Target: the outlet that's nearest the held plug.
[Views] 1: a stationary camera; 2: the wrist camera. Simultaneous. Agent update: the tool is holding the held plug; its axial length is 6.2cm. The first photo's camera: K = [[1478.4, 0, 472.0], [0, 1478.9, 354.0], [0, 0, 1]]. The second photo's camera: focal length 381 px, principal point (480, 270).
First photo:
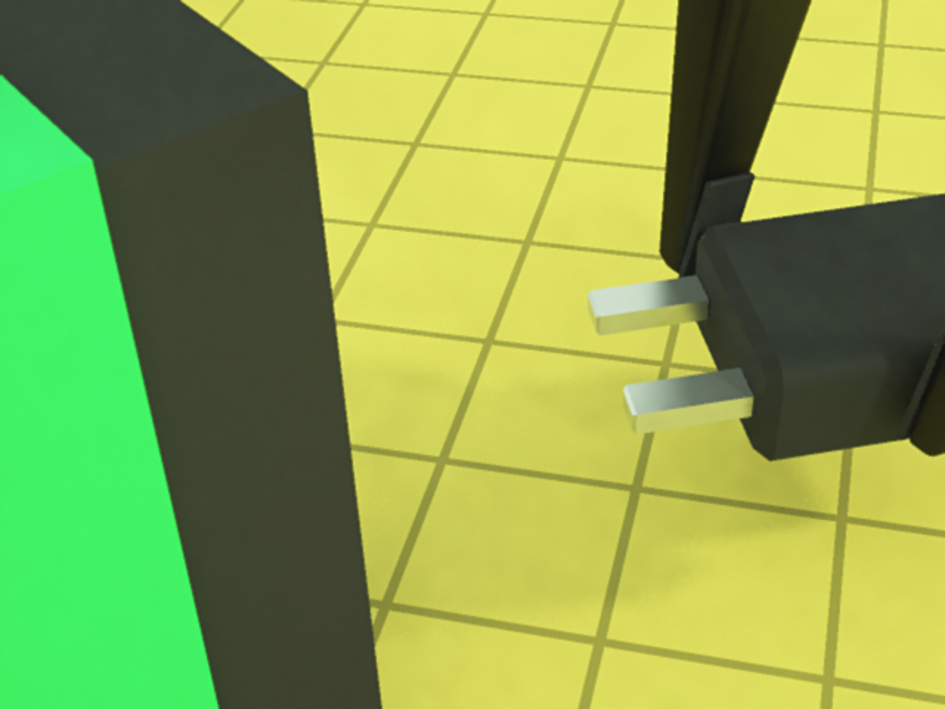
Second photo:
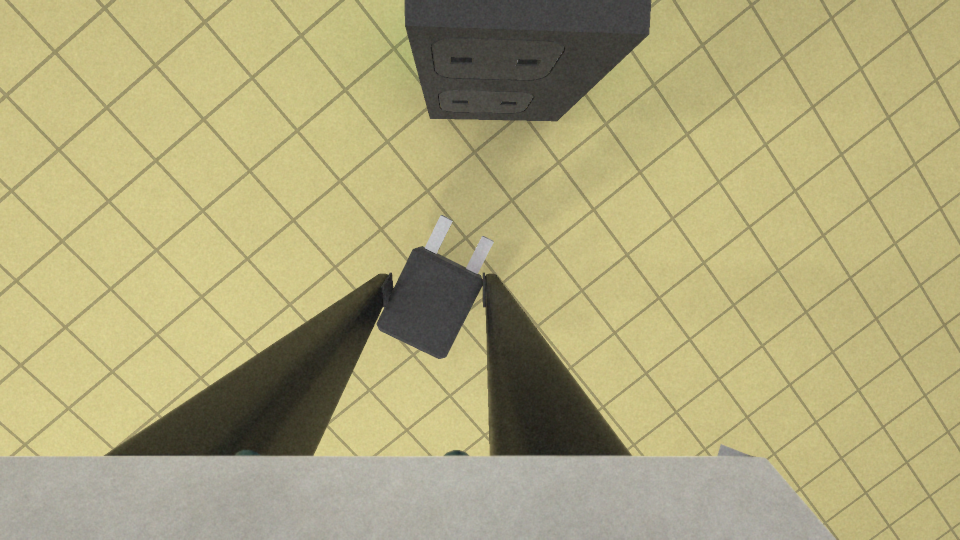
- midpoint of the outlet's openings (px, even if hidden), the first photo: (259, 466)
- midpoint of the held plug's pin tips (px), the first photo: (609, 360)
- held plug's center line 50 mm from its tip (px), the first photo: (924, 312)
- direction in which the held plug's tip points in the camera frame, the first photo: [-0.98, 0.15, -0.11]
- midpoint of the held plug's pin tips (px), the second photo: (467, 227)
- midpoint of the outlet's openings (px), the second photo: (484, 103)
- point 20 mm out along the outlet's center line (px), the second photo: (484, 149)
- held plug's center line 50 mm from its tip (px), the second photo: (422, 319)
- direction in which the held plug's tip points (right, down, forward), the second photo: [0.45, -0.89, -0.08]
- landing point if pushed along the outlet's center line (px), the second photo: (467, 106)
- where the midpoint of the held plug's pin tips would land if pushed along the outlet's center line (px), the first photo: (292, 526)
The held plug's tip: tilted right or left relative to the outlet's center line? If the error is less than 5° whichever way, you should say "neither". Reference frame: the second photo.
right
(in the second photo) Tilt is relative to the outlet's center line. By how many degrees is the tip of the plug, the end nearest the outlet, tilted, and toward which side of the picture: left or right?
26° to the right
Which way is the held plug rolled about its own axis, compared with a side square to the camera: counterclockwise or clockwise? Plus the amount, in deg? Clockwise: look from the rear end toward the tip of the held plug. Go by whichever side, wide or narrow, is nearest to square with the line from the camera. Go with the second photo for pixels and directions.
counterclockwise, 1°
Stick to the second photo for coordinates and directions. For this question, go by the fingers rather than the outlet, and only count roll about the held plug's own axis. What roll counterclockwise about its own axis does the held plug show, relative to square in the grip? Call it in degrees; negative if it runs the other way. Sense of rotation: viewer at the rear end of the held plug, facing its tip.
-1
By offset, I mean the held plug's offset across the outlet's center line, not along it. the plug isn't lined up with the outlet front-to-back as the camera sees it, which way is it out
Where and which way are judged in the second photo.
back, away from the camera
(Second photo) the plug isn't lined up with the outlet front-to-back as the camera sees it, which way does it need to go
forward, toward the camera
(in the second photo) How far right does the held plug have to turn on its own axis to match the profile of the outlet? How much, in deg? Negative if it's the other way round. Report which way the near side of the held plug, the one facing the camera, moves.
3
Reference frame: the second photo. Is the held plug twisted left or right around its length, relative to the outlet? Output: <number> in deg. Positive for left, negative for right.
3
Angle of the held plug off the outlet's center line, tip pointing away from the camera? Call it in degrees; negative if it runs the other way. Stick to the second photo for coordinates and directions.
2
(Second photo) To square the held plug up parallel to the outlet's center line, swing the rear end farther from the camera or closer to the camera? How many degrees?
farther, 2°
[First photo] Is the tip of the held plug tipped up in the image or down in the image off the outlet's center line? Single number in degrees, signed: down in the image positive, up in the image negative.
-18
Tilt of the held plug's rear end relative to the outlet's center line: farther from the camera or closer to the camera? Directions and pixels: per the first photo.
closer
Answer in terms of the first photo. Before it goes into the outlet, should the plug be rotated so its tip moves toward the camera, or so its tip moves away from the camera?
It should be rotated so its tip moves toward the camera.
